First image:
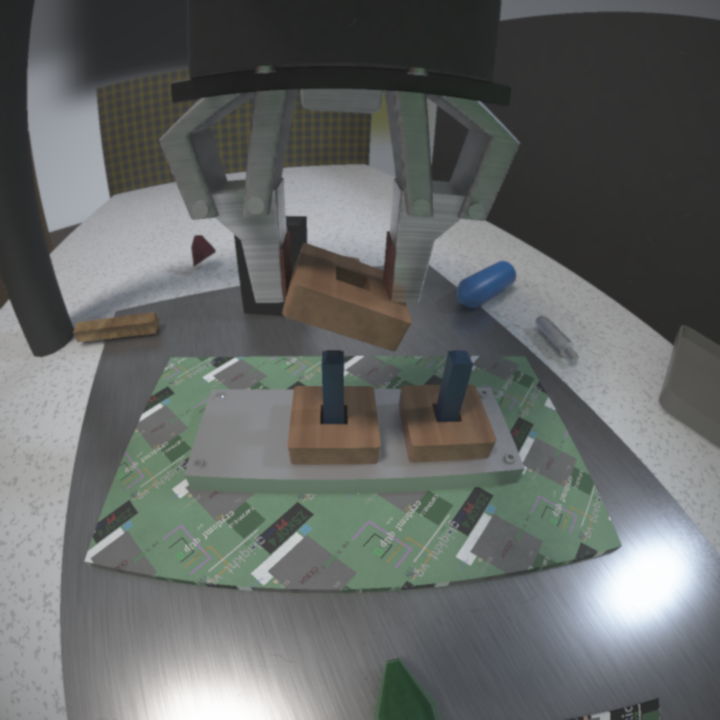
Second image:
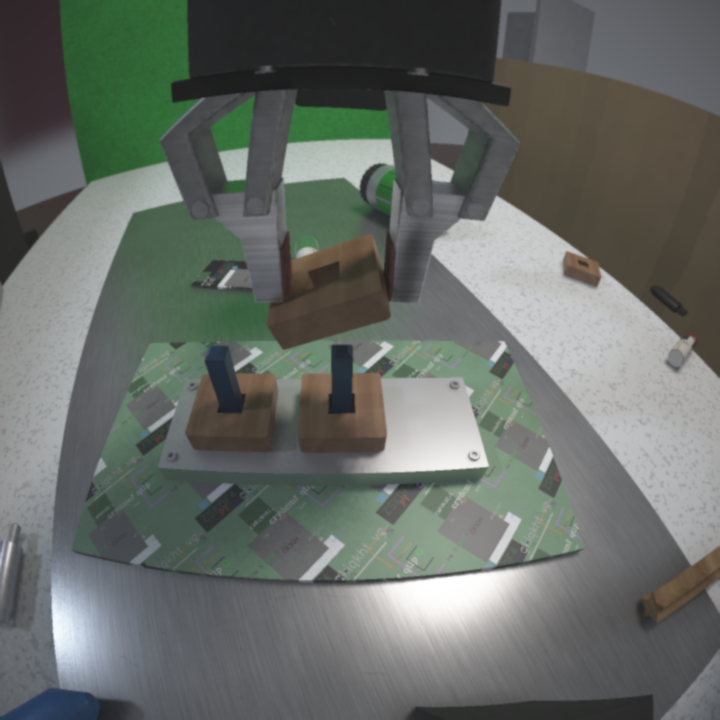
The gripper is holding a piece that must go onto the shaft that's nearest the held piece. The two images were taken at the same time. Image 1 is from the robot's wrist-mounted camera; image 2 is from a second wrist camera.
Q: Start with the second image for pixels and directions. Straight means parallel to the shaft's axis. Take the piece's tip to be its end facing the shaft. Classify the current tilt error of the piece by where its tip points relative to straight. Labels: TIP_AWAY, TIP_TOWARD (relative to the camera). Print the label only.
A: TIP_AWAY

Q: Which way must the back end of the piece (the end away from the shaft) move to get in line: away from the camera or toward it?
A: Away from the camera

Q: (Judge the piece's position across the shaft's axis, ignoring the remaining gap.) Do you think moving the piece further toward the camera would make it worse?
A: No

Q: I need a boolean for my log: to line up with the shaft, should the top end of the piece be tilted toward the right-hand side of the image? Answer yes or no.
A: yes

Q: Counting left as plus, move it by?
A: -3 mm

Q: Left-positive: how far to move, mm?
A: -3 mm

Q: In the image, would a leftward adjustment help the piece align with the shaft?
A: No
